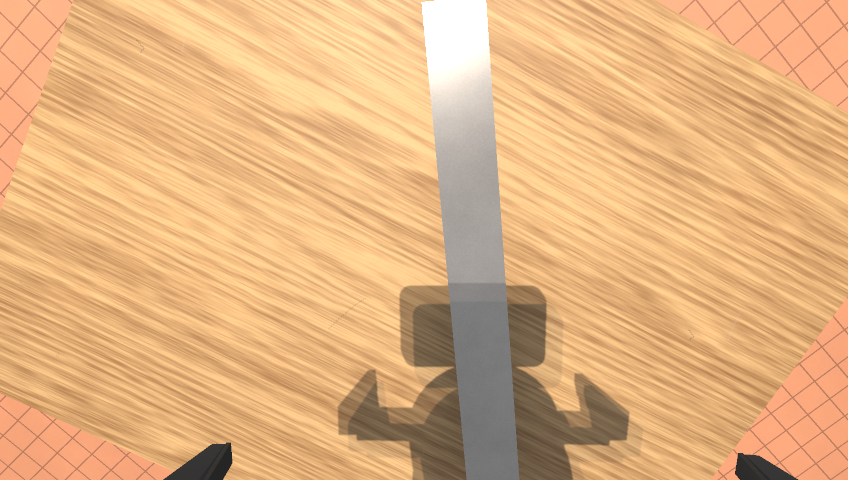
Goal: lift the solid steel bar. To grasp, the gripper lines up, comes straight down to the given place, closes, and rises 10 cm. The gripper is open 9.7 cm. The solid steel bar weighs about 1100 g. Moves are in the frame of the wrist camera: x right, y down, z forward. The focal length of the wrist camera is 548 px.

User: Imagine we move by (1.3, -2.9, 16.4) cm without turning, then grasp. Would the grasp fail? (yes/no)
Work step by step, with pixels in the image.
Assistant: Open fingertips: (374, 265) and (572, 268)
Their height above the table: 1.4 cm
Way in: clear.
The fingers overlap it by 0.7 cm from their tips.
Width at the pads: 2.7 cm
Once gripped, the pads press on it about 5° from head-on.
Weight: about 1100 g
Center of mass: (474, 262), 0.2 cm horizontally from the middle of where it's gripped
The pads can hold that.
Answer: no

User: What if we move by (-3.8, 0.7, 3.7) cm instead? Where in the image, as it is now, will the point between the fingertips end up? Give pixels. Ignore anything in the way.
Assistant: (320, 428)

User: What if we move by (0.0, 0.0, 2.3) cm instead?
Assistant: (471, 419)

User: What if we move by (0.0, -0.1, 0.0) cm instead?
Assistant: (482, 454)
